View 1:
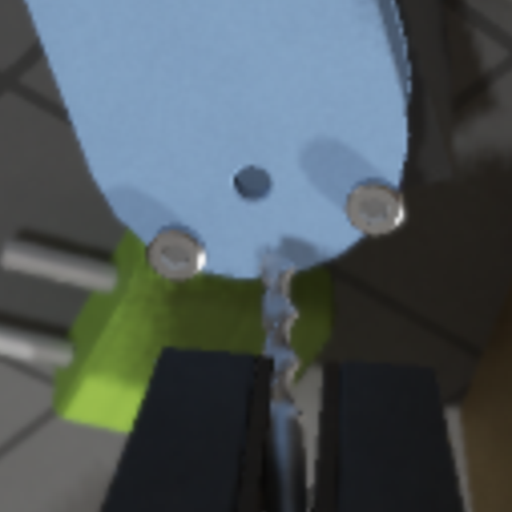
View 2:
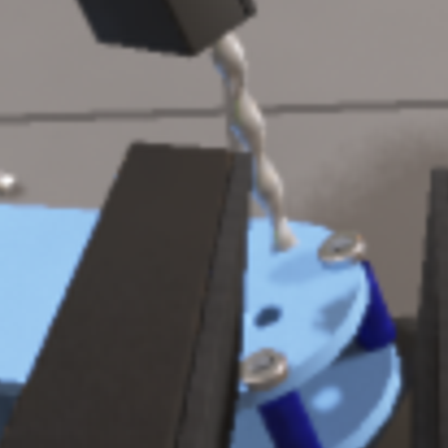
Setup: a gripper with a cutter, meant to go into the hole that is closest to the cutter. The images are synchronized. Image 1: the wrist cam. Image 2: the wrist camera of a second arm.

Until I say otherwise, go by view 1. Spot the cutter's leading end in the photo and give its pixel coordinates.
(278, 262)
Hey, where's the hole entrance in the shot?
(251, 184)
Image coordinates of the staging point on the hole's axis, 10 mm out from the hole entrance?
(241, 230)
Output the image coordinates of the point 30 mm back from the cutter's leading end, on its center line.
(284, 441)
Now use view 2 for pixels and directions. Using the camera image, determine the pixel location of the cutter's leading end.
(284, 248)
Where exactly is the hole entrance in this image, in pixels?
(265, 315)
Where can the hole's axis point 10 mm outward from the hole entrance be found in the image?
(236, 248)
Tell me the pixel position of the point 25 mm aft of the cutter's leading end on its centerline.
(226, 52)
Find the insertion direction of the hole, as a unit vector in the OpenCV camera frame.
[0.27, 0.82, 0.50]
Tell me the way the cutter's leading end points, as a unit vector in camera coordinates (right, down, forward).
[0.21, 0.87, 0.45]
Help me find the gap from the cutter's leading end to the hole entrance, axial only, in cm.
0.87 cm
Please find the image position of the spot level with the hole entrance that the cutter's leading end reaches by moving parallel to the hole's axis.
(308, 306)
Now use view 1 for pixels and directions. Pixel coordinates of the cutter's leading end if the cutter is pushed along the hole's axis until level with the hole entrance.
(285, 221)
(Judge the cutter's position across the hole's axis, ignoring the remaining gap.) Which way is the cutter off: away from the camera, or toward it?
away
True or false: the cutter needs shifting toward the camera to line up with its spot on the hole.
True
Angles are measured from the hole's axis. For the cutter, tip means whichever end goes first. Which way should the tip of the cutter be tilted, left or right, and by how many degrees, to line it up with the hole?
Right, 5.6 degrees
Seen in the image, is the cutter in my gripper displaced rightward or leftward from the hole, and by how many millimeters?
Rightward, 4.0 mm
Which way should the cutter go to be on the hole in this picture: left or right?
left
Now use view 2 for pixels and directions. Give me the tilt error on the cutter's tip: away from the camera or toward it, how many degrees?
Toward the camera, 2.7°
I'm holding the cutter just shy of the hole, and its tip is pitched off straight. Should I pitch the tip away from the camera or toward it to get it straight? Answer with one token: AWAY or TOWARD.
AWAY
